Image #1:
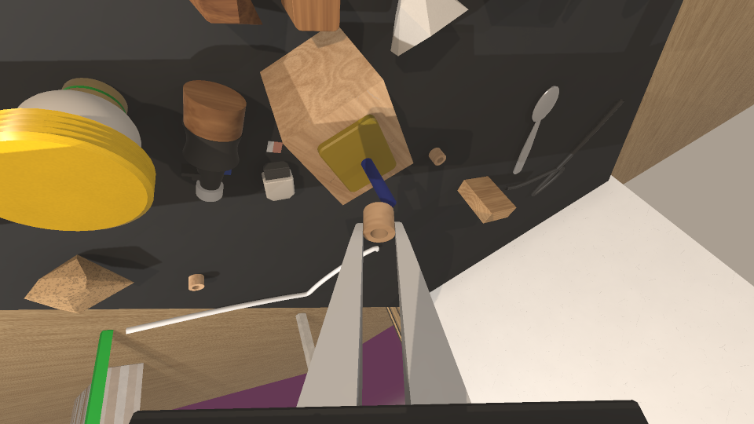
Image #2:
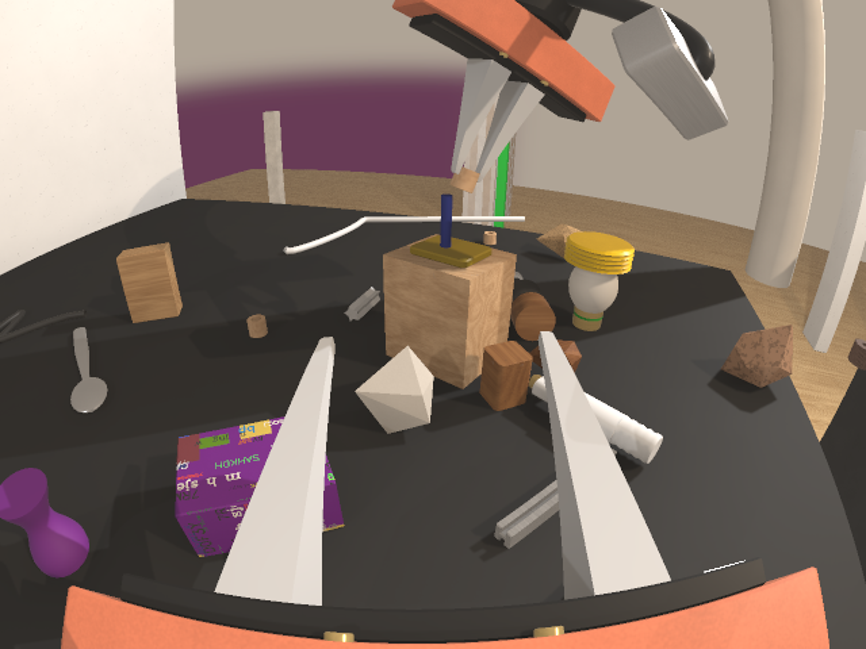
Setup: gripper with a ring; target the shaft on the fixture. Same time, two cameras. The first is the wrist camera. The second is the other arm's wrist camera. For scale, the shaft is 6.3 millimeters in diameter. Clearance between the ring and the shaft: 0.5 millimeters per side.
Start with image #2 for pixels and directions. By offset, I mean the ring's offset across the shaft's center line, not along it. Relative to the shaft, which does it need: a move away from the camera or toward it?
toward
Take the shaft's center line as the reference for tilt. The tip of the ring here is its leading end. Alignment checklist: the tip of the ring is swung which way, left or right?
left
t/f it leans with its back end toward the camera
false
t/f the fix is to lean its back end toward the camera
true
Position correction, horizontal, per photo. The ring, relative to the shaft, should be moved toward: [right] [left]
Left
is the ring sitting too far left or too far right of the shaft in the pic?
too far right
